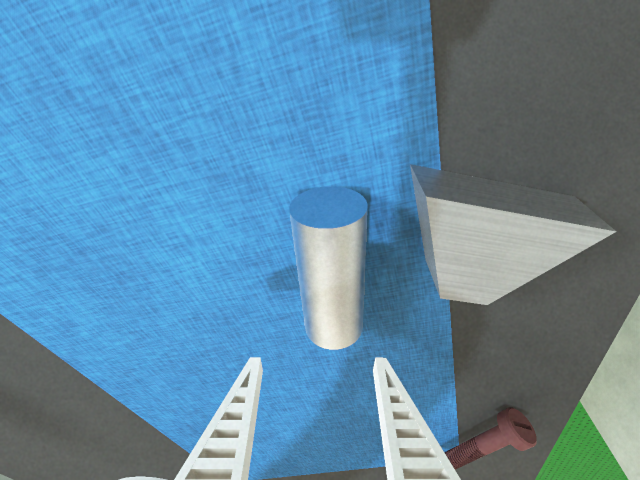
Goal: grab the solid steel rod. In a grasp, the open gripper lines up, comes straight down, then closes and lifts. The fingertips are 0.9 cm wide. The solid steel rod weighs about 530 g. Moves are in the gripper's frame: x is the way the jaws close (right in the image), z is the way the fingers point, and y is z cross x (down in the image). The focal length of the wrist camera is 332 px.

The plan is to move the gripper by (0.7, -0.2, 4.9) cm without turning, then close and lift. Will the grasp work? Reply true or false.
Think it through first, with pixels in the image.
Open fingertips: (287, 274) and (374, 274)
Their height above the table: 1.5 cm
Way in: clear.
The fingers overlap it by 1.8 cm from their tips.
Width at the pads: 3.3 cm
Once gripped, the pads press on it head-on.
Weight: about 530 g
Center of mass: (331, 273), 0.2 cm horizontally from the middle of where it's gripped
The pads can hold that.
Answer: true

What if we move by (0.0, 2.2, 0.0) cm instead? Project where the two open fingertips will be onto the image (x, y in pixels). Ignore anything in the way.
(266, 392) and (368, 392)

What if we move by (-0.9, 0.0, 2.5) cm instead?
(249, 312) and (346, 312)

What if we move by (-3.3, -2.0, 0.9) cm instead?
(170, 314) and (288, 314)

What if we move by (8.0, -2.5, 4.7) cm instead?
(445, 240) and (541, 241)
